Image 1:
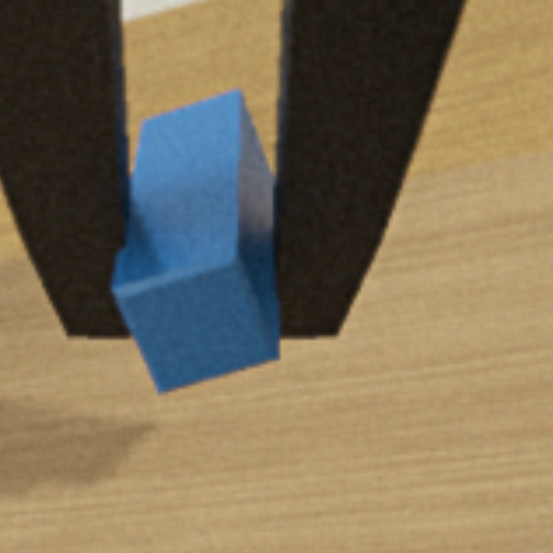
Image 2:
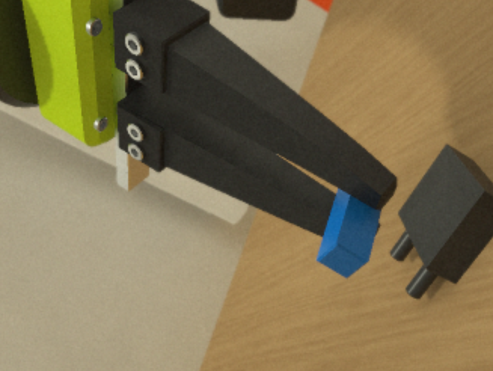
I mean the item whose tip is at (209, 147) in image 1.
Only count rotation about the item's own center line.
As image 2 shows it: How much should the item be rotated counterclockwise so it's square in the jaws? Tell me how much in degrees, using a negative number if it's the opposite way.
20
